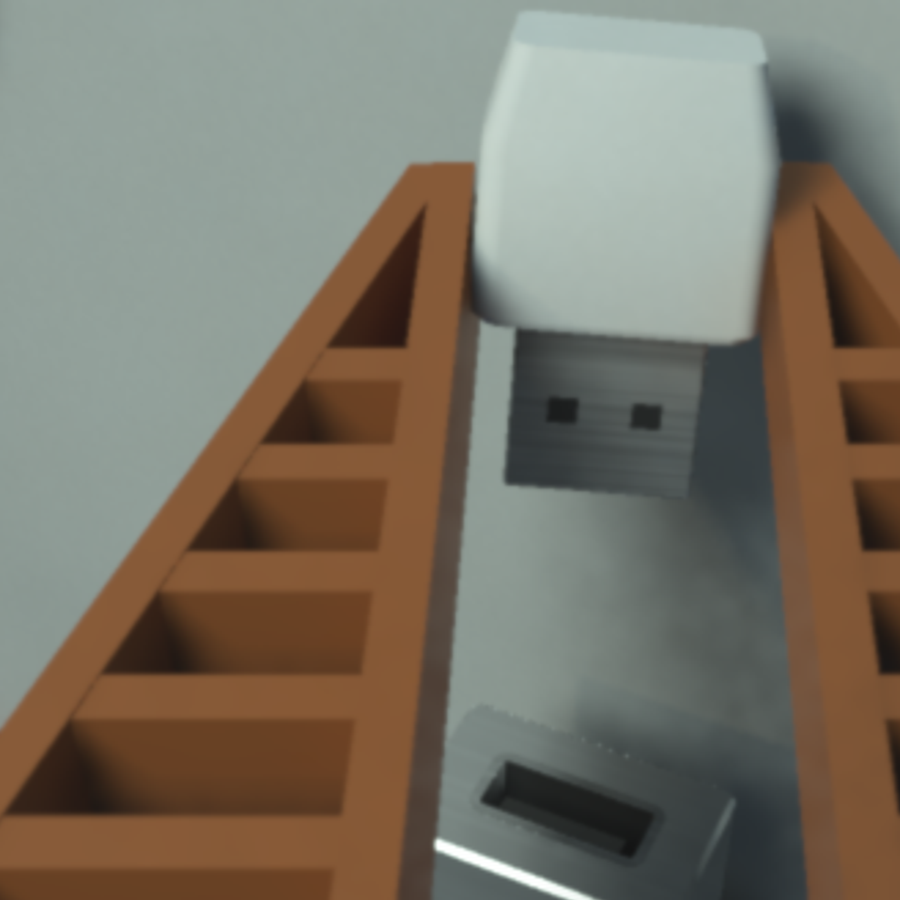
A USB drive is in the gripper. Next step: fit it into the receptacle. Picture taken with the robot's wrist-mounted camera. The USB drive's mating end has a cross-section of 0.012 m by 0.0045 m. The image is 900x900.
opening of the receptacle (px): (567, 808)
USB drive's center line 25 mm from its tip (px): (633, 109)
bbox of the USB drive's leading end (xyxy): [502, 455, 689, 501]
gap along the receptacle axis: 31.1 mm
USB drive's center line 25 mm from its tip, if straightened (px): (625, 142)
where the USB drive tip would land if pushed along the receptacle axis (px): (567, 807)
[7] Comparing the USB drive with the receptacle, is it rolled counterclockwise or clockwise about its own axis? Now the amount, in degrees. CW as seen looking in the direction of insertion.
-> counterclockwise, 22°
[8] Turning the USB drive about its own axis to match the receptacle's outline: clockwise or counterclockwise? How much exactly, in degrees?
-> clockwise, 22°
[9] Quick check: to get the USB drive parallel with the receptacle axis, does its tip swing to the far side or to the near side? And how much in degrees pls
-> far side, 12°
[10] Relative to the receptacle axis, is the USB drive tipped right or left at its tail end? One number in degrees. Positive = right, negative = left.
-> 1
